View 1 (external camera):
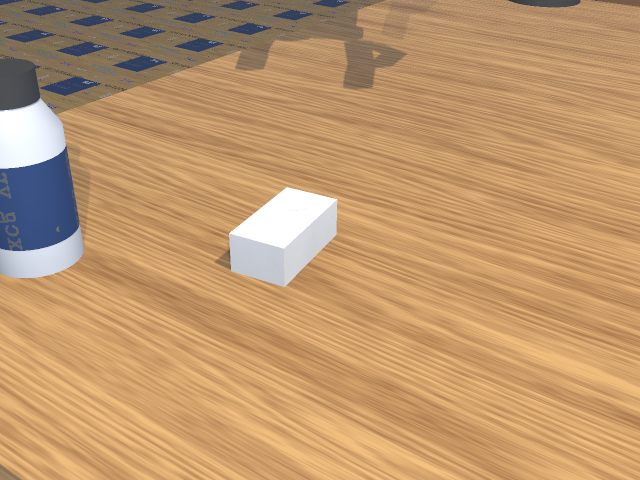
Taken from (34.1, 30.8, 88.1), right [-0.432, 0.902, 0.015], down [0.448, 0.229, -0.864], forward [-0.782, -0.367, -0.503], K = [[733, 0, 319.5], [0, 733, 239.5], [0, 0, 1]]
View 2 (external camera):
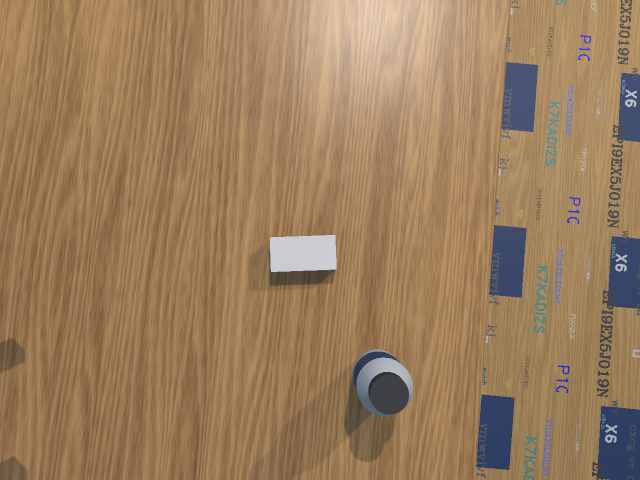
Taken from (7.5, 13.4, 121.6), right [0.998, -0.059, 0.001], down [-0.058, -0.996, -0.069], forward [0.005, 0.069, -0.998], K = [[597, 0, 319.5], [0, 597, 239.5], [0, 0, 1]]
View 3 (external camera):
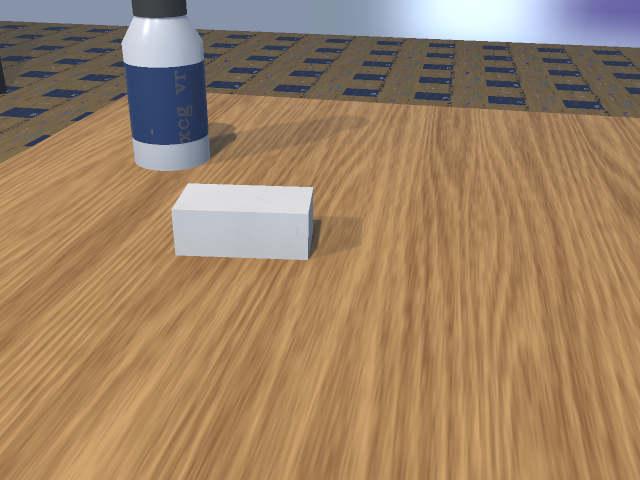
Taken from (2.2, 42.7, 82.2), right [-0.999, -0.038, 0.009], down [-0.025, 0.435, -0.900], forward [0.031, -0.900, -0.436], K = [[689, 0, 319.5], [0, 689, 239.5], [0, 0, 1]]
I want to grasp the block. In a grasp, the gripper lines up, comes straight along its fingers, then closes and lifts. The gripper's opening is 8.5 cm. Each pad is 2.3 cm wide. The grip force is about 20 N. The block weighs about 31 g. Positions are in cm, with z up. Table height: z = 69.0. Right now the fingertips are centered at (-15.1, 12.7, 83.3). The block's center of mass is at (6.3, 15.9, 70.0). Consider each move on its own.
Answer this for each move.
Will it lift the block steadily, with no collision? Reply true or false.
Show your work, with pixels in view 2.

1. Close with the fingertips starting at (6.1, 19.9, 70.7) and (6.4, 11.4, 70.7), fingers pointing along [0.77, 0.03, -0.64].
Open fingertips: (298, 206) and (308, 305)
Their height above the table: 1.7 cm
Way in: clear.
The fingers overlap it by 2.0 cm from their tips.
Width at the pads: 2.9 cm
Once gripped, the pads press on it head-on.
Weight: about 31 g
Center of mass: (303, 253)
The pads can hold that.
Answer: true

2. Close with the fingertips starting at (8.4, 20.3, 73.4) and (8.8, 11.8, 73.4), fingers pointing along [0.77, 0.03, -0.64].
Open fingertips: (325, 196) and (336, 301)
Their height above the table: 4.4 cm
Way in: clear.
Between the pads: nothing. They close 1.9 cm to the side of it.
Answer: false
